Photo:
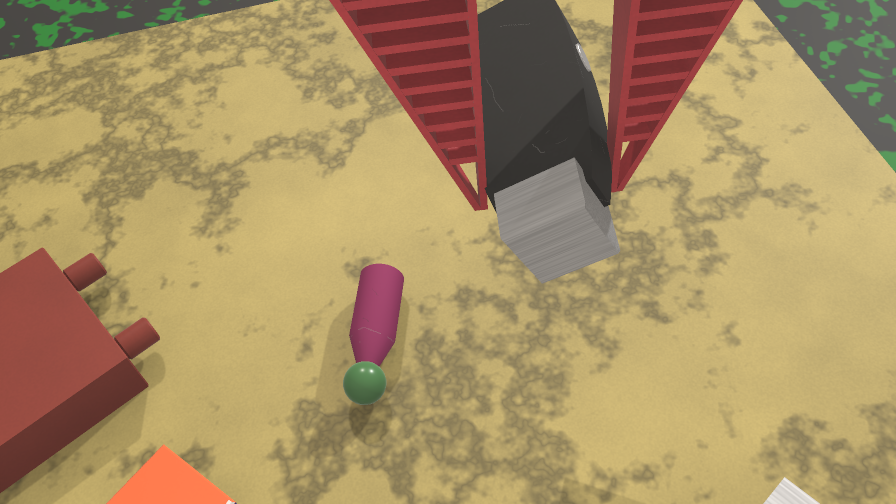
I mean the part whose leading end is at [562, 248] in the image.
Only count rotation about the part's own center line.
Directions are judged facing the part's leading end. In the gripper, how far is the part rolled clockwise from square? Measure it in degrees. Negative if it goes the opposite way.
-27

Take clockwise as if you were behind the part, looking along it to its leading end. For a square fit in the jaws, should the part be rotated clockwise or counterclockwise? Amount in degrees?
counterclockwise, 27 degrees

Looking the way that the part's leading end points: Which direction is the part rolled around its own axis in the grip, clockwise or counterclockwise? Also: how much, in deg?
clockwise, 27 degrees
